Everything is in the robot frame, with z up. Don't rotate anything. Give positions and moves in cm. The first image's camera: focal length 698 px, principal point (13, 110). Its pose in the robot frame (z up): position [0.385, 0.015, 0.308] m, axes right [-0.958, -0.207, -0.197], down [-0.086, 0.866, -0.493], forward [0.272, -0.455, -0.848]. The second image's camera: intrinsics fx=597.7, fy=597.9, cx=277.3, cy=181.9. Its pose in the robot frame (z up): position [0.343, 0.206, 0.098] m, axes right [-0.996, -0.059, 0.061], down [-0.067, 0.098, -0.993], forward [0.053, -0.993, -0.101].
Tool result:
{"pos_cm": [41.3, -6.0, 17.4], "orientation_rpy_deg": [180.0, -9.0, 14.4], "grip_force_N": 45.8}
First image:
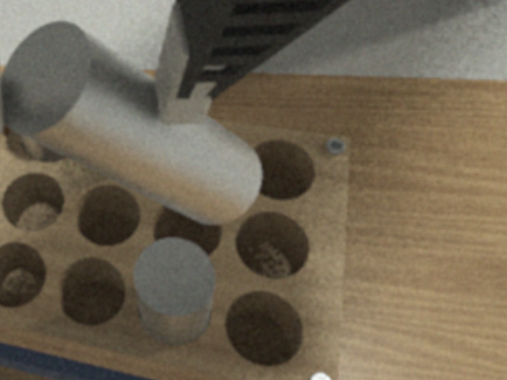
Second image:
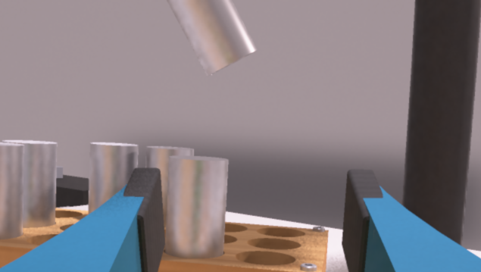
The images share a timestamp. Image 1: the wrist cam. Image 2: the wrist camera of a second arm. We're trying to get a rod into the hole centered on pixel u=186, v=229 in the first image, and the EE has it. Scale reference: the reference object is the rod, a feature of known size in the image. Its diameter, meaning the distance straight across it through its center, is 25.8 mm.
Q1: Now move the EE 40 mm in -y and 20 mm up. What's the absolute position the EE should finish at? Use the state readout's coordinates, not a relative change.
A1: [41.3, -10.0, 19.4]
